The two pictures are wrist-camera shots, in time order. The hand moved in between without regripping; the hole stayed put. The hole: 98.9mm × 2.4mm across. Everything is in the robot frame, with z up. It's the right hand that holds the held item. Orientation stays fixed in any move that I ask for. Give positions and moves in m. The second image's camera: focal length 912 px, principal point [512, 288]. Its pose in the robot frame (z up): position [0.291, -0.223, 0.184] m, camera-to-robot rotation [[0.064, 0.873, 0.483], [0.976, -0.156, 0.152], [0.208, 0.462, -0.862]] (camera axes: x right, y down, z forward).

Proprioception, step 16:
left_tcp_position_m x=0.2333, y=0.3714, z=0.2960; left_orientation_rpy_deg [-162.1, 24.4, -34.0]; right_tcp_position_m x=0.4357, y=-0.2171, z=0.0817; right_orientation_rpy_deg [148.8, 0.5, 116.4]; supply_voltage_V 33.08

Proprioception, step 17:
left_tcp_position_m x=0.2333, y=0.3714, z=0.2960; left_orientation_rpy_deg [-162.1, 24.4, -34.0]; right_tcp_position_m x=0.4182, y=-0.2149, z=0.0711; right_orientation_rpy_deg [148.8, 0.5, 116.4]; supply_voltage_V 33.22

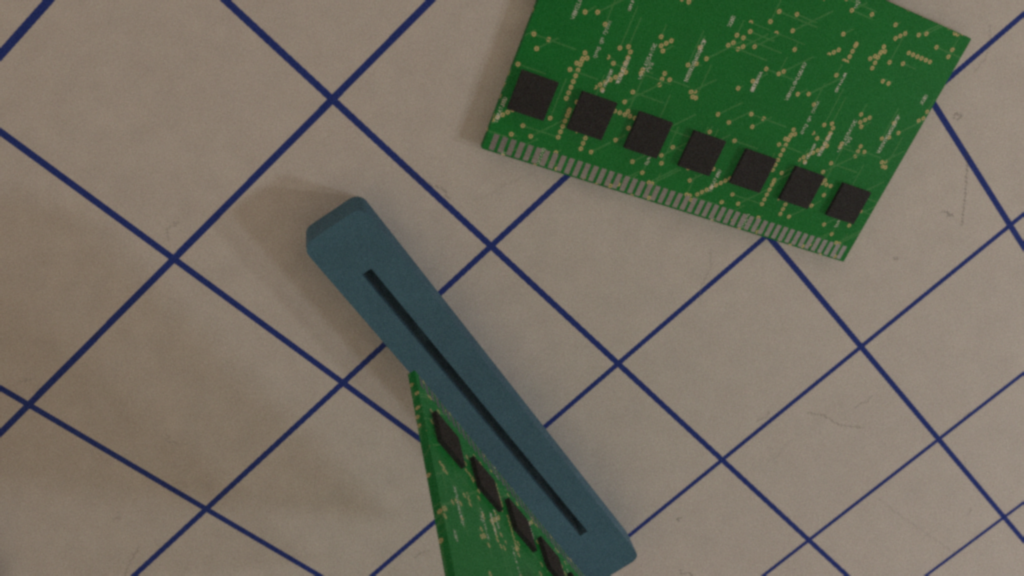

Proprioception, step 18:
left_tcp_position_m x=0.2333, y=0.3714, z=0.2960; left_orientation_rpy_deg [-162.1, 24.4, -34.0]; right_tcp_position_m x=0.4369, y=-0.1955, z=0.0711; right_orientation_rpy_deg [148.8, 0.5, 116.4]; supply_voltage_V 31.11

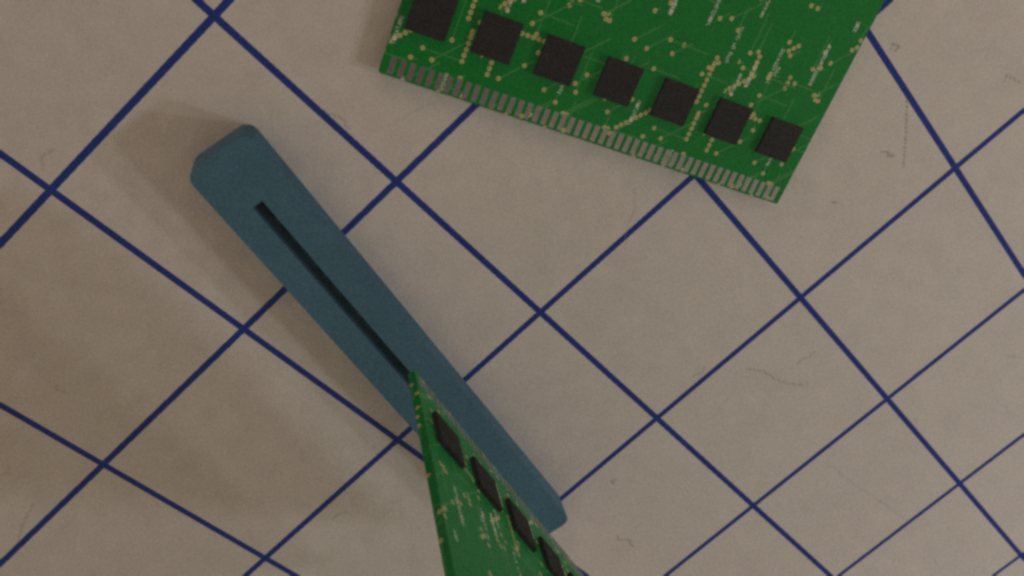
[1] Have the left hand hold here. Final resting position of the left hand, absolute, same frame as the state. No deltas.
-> x=0.2333, y=0.3714, z=0.2960
